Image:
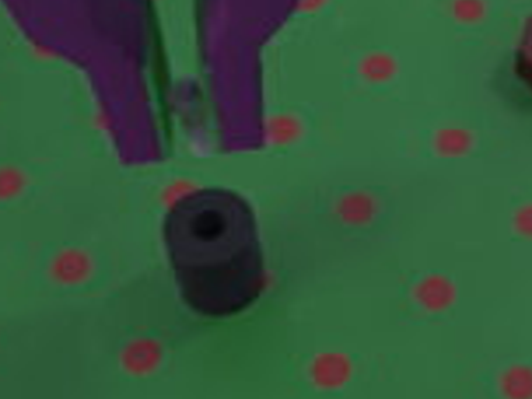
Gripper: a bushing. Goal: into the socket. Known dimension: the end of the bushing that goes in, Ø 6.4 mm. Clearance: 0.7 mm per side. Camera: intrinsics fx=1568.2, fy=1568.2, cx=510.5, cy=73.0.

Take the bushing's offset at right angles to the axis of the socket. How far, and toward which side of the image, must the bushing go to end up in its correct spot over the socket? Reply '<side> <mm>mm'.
left 4mm

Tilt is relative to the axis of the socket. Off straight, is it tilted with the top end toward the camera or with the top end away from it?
Top away

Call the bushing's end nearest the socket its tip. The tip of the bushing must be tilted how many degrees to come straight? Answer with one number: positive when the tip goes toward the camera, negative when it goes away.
-6°

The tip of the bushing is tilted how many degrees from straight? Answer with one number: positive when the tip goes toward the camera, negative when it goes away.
+6°

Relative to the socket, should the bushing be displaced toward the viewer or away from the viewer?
Toward the viewer

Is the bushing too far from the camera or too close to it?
Too far from the camera, by 4 mm.

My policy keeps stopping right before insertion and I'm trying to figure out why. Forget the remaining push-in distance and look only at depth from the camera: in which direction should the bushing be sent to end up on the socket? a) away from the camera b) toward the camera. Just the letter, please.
b
